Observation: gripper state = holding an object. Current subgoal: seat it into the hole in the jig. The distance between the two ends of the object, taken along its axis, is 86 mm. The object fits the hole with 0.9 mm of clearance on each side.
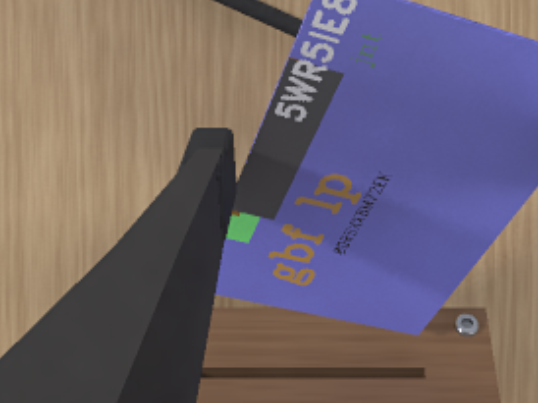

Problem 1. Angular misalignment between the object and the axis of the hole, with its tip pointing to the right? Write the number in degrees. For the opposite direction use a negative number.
-20
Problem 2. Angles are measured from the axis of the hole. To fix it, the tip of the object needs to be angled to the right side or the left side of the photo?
It needs to be angled to the right side.
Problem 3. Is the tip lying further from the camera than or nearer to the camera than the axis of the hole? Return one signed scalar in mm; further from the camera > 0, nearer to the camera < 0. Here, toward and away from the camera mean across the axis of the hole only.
7
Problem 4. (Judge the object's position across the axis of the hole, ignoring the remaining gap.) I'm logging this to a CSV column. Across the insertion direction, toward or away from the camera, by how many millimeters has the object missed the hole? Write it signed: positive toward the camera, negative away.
-7
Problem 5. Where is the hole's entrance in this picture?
(306, 372)
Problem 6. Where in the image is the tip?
(309, 312)
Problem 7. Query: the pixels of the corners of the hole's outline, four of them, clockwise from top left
(187, 367), (424, 367), (425, 378), (186, 378)
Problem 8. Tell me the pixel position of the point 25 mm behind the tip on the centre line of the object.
(348, 248)
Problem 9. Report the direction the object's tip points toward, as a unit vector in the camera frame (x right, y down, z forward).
[-0.35, 0.70, 0.63]
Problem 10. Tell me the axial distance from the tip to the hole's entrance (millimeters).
14
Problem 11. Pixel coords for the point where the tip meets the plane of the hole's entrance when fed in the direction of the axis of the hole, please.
(311, 344)
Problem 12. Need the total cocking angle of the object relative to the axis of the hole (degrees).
20
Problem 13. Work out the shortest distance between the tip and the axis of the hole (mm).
7
